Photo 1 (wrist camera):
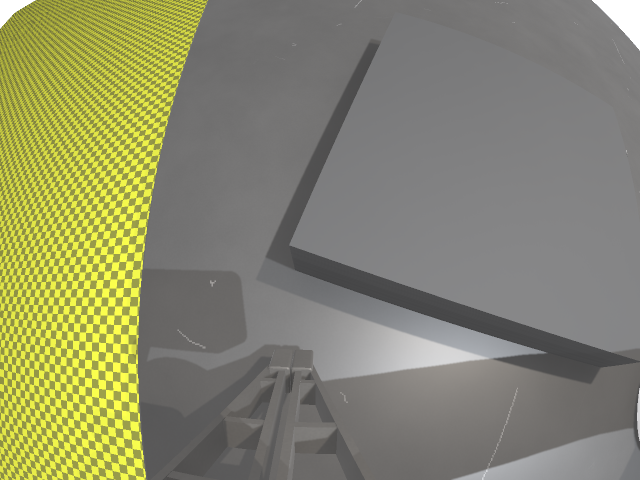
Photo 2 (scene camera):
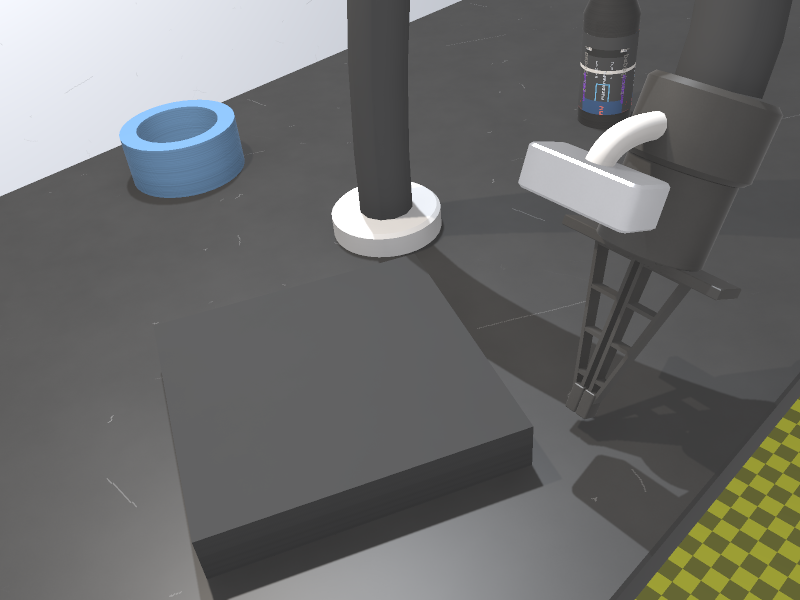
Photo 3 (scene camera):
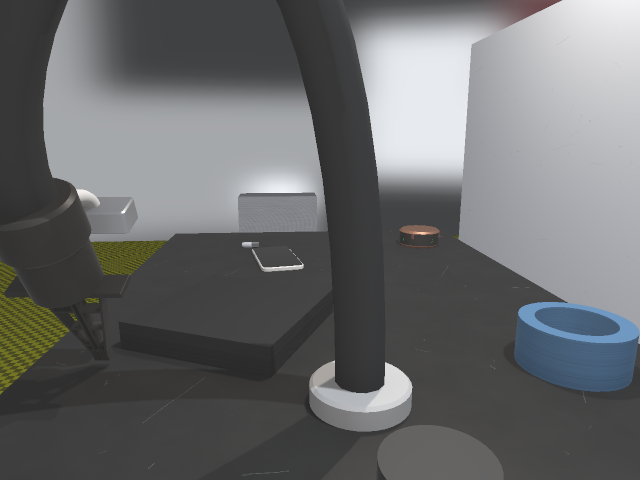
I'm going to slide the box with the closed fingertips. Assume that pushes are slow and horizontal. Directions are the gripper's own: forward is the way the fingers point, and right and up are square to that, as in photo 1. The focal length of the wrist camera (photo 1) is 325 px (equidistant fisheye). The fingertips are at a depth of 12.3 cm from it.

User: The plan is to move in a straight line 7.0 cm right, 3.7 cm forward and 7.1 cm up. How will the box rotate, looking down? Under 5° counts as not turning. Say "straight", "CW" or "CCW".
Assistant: CW

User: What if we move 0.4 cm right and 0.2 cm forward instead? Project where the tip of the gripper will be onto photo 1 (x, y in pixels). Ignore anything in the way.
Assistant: (304, 360)

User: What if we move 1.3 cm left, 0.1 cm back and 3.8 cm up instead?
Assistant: (258, 268)
